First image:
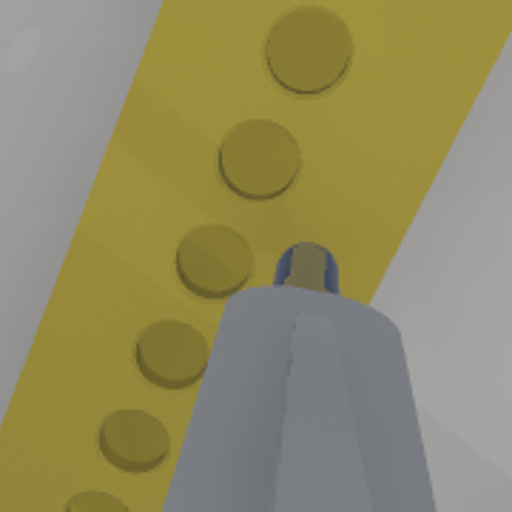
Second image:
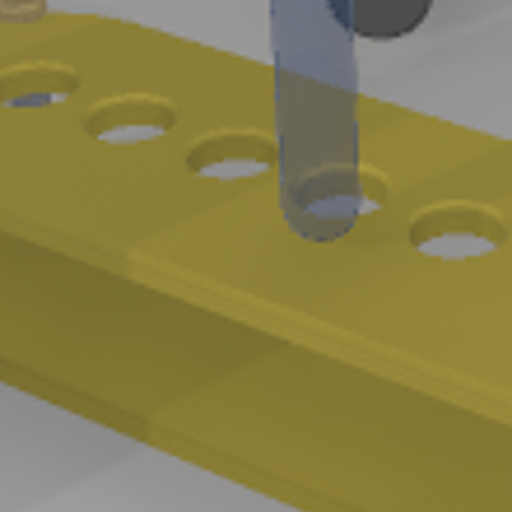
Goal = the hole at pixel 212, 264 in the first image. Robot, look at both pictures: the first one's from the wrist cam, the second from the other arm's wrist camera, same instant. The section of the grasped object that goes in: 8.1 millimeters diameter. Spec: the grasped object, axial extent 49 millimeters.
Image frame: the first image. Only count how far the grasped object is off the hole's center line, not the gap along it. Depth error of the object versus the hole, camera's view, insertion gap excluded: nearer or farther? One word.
nearer
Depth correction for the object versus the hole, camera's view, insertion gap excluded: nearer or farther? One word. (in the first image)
farther
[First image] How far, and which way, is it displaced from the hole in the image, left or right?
12.4 mm right
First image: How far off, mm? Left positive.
-12.4 mm
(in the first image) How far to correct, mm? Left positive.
12.4 mm
